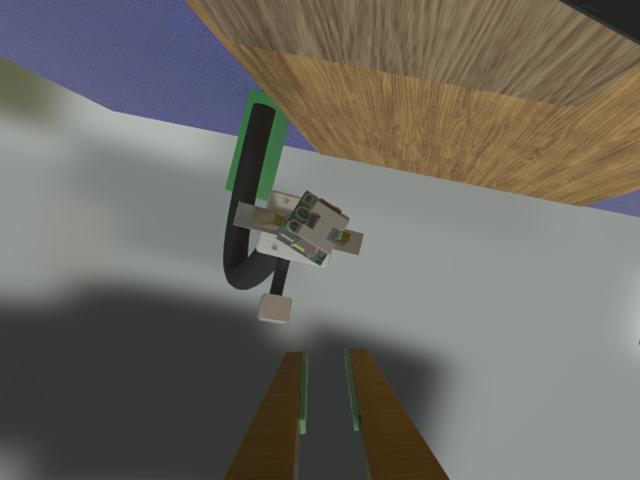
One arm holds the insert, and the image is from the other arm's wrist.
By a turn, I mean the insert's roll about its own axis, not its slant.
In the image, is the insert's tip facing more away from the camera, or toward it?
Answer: toward
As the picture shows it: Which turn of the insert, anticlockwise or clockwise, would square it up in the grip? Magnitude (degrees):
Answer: anticlockwise, 18°
